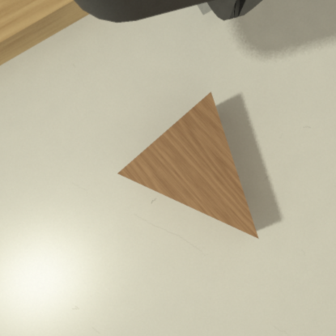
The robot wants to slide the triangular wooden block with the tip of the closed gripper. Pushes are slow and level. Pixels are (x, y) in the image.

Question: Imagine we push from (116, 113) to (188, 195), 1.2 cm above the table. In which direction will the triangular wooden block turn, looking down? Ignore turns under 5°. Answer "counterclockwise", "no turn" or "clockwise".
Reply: counterclockwise
